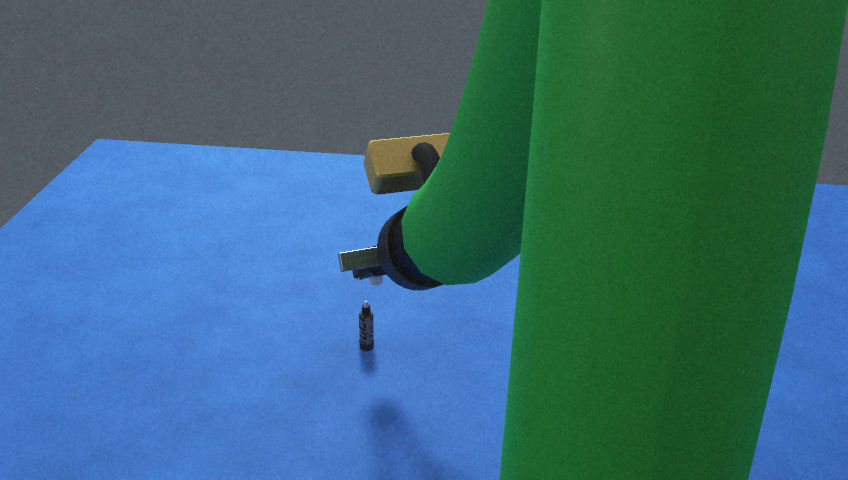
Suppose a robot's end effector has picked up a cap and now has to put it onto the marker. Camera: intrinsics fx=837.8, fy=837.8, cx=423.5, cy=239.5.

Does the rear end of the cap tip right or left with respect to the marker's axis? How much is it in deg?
0°

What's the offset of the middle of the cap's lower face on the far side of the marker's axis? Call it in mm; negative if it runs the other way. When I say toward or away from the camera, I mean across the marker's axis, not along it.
-7.8

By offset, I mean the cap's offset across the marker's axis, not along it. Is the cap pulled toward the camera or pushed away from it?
pulled

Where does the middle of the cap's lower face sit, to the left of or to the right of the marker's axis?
Right

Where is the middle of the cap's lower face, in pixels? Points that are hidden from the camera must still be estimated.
[376, 281]

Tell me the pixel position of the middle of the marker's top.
[366, 301]

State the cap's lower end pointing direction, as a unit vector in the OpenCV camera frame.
[-0.02, 0.86, 0.50]

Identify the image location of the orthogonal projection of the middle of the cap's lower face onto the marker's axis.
[365, 276]

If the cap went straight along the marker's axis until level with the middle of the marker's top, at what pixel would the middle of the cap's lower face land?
[376, 306]
